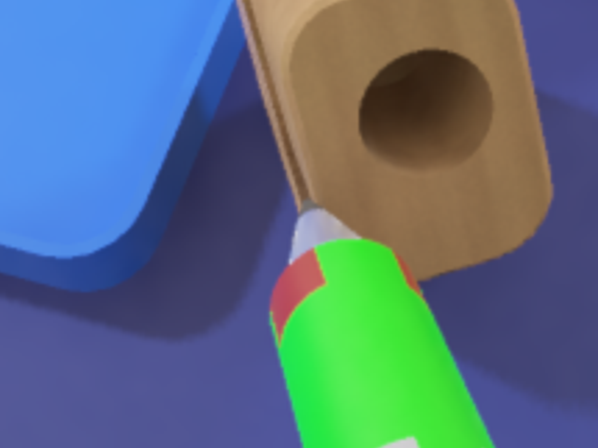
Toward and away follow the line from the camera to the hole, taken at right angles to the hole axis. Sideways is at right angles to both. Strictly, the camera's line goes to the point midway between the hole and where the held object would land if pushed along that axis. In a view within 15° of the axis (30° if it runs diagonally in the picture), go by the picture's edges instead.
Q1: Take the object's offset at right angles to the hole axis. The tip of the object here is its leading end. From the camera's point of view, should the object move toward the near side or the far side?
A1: Toward the near side.
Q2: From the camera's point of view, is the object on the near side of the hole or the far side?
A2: The far side.
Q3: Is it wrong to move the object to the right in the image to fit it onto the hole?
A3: No
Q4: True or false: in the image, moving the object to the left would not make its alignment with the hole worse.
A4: False
